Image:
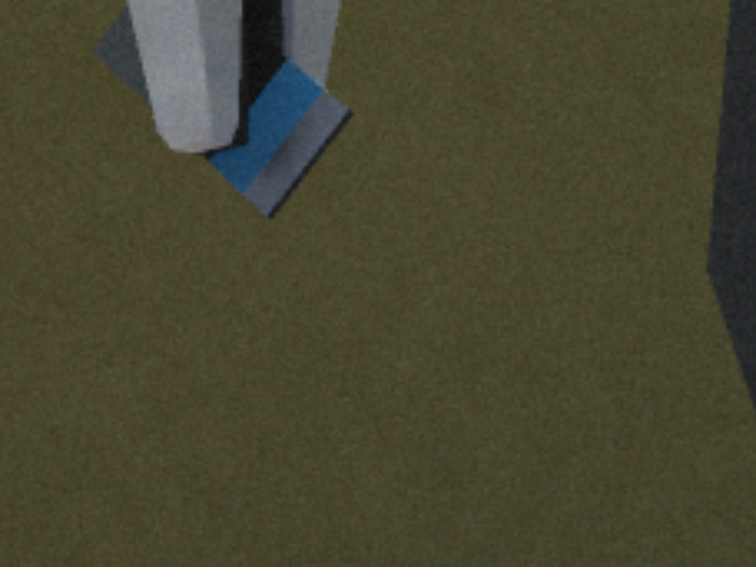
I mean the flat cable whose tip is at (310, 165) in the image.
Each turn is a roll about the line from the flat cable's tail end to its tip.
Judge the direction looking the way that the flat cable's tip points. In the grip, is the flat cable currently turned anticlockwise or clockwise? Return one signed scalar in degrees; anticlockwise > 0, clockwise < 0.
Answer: 16
